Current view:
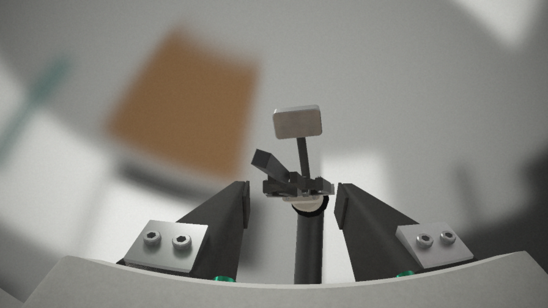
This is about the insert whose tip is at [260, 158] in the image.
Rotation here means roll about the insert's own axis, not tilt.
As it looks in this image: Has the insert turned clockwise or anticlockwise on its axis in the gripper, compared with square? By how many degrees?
22° clockwise

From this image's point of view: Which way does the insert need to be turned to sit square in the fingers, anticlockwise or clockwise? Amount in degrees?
22° anticlockwise

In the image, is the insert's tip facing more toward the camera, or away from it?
Toward
